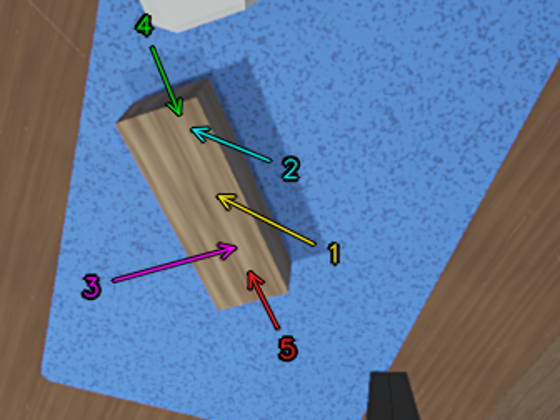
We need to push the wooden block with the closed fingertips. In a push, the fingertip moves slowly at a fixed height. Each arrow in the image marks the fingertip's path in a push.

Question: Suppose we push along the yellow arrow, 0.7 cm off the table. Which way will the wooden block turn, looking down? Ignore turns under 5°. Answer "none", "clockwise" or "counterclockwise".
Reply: clockwise
